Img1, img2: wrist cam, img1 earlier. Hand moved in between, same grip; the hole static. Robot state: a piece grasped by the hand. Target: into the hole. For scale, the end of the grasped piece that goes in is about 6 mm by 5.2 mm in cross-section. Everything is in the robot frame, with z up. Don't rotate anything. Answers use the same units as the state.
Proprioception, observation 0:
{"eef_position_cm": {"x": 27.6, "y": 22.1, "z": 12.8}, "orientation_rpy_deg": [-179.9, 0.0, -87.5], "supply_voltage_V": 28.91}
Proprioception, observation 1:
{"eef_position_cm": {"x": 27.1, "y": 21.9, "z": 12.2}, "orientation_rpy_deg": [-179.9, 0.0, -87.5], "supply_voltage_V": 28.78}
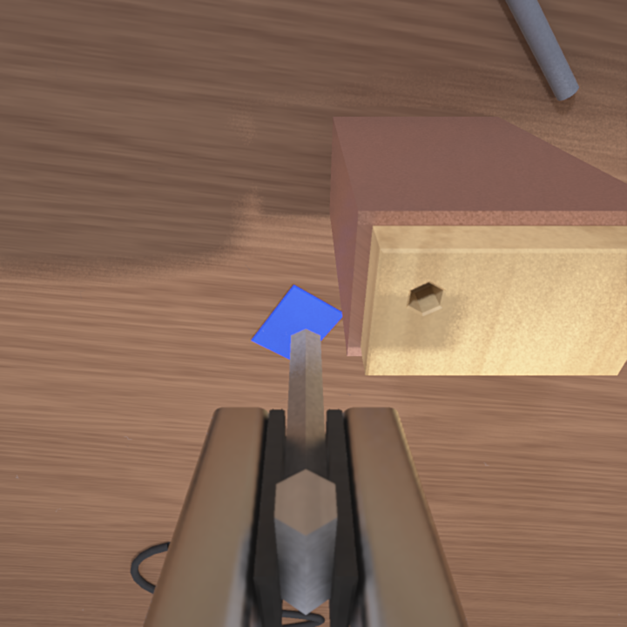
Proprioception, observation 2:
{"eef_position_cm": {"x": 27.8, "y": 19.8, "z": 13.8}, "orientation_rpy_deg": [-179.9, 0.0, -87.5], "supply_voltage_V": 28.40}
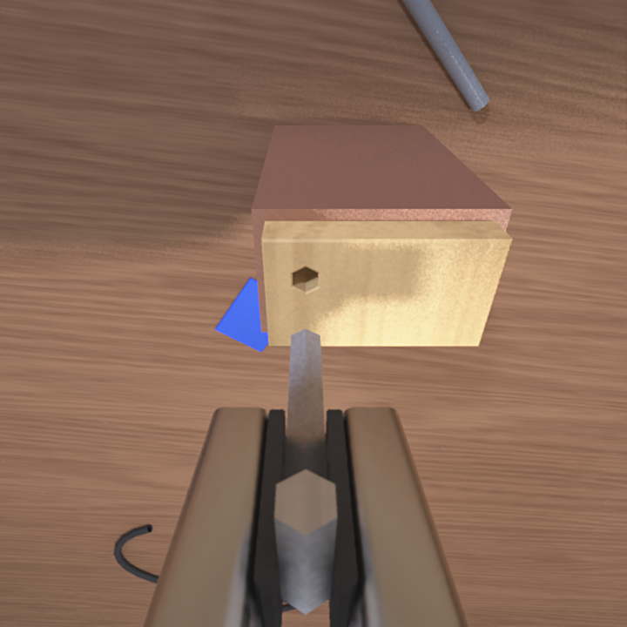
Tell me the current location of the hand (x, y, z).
{"x": 27.8, "y": 19.8, "z": 13.8}
